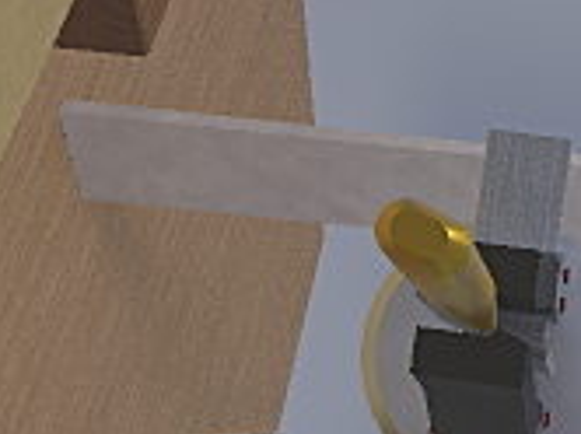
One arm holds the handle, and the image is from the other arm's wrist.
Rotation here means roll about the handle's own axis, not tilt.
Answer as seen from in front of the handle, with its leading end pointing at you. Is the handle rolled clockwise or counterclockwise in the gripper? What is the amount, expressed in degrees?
20° clockwise
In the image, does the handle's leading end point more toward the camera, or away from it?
Toward
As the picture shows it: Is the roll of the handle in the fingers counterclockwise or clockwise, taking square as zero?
Clockwise
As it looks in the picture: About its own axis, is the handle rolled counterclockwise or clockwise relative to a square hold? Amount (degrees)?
20° clockwise
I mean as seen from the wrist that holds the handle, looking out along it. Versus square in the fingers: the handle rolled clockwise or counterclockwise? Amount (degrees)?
20° counterclockwise
